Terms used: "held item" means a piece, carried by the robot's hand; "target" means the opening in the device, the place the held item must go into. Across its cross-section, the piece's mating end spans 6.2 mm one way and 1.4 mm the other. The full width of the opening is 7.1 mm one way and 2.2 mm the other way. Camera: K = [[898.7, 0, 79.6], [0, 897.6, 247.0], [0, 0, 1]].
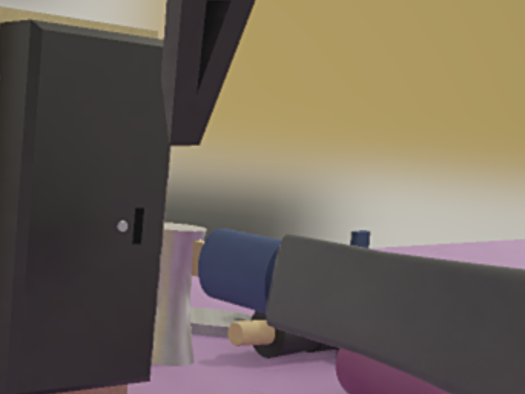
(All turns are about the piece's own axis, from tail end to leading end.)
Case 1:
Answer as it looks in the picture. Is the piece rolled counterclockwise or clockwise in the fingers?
counterclockwise

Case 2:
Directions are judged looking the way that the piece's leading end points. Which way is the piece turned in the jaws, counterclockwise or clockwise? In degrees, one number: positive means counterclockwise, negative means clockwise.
11

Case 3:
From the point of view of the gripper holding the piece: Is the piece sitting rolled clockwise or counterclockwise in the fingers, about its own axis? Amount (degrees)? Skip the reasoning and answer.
11° counterclockwise

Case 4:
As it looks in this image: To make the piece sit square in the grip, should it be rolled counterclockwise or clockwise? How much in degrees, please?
11° clockwise
